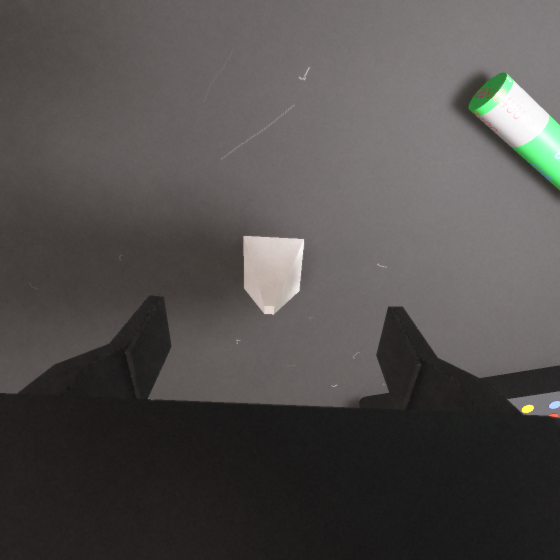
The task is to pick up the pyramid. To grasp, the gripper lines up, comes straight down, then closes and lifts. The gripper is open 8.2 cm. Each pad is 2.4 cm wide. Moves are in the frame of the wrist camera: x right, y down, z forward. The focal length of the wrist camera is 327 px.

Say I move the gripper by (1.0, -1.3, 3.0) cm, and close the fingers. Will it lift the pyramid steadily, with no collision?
Yes

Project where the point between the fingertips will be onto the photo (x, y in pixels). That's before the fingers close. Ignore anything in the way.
(296, 290)

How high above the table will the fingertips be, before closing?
2.8 cm

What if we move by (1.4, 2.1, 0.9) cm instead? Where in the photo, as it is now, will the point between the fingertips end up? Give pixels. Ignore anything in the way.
(309, 375)

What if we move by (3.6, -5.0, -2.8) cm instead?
(393, 175)

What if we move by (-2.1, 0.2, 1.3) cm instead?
(225, 327)

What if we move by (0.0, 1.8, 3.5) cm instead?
(276, 354)

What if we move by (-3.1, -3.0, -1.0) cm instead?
(186, 247)

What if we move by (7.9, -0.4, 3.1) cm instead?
(441, 310)
